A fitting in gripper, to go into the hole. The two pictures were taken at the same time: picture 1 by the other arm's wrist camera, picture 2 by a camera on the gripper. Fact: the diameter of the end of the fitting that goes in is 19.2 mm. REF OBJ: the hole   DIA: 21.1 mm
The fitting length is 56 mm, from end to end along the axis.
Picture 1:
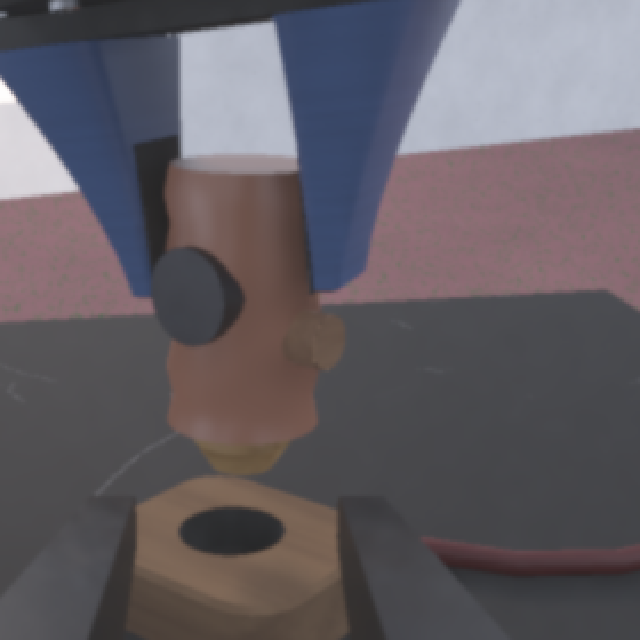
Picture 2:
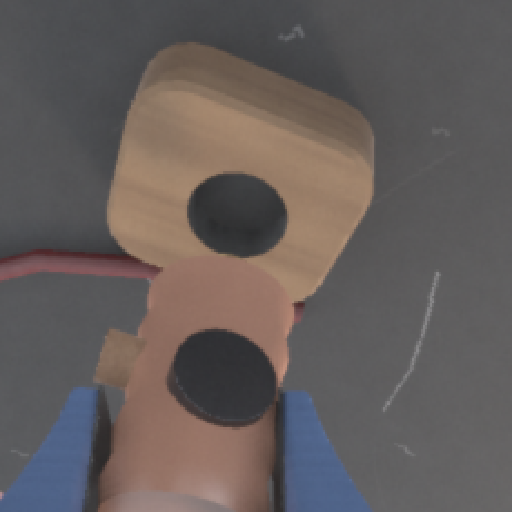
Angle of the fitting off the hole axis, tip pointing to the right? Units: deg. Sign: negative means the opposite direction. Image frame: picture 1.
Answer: -1.2
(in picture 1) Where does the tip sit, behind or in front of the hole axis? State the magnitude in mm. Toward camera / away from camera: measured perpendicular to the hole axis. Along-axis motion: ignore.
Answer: 4.5 mm behind
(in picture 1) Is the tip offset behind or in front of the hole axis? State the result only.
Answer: Behind
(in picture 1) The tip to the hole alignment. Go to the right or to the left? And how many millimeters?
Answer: 2.2 mm left
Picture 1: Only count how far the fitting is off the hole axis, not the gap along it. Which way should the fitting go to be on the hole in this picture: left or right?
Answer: left
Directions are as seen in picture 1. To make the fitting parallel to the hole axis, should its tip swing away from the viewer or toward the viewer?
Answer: Away
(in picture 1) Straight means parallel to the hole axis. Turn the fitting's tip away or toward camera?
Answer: away
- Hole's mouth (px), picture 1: (231, 530)
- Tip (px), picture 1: (242, 463)
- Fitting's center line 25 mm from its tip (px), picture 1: (243, 338)
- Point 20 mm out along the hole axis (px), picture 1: (230, 436)
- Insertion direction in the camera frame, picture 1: [0.01, 0.89, 0.46]
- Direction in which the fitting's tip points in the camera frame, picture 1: [-0.01, 0.91, 0.41]
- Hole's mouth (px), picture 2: (237, 217)
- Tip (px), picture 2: (227, 276)
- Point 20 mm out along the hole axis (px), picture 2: (223, 284)
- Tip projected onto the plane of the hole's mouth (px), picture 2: (234, 237)
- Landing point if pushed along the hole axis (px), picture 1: (242, 519)
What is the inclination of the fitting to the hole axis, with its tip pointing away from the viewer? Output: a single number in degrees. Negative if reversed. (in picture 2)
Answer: -3.1
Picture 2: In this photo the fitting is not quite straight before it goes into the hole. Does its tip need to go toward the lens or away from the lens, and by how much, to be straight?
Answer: Away from the lens, 3.1°
